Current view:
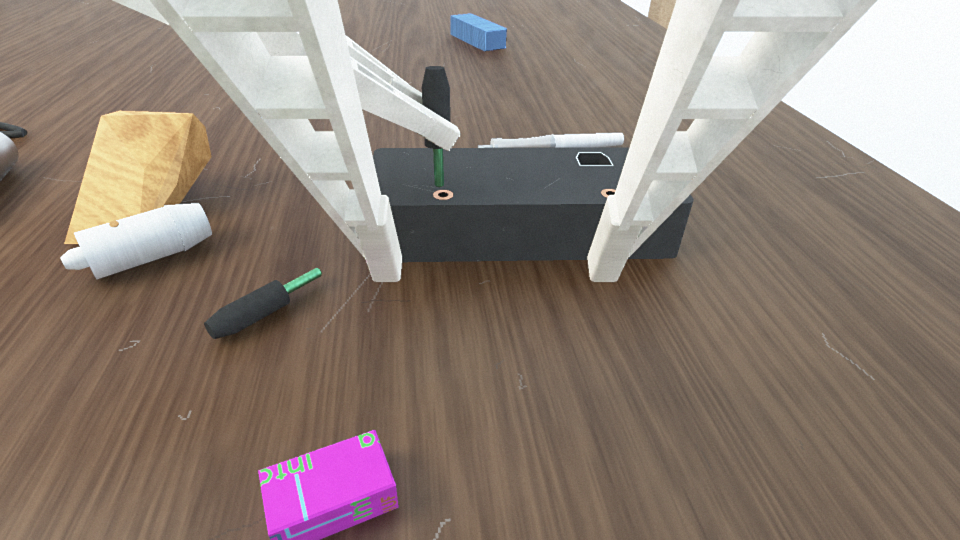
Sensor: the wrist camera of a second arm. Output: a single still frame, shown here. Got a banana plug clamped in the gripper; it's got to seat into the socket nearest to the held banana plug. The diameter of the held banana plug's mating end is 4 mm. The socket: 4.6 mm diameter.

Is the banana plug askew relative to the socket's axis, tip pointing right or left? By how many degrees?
Right, 1°
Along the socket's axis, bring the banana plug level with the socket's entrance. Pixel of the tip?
(439, 194)
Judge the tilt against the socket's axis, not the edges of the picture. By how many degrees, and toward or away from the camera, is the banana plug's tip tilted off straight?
5 degrees, toward the camera.
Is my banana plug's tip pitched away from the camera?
No.
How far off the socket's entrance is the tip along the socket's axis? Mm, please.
4 mm
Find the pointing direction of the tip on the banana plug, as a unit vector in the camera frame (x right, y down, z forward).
[0.00, 0.85, 0.53]
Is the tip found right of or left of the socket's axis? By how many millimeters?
Left, 2 mm
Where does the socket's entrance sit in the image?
(443, 194)
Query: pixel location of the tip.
(439, 185)
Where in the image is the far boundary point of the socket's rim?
(443, 192)
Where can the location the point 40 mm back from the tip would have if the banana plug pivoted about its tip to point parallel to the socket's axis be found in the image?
(437, 91)
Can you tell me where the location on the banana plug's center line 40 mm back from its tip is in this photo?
(435, 88)
